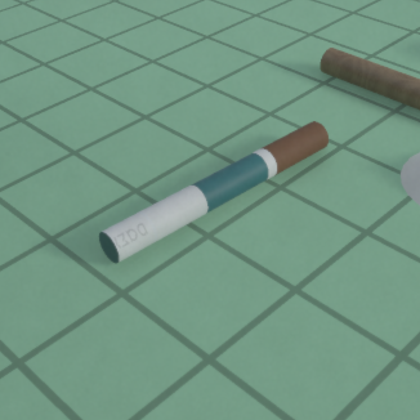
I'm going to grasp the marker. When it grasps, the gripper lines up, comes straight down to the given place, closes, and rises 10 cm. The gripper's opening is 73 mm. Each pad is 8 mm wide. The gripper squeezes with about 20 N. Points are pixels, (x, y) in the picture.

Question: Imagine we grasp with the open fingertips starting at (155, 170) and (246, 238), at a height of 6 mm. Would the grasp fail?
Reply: No
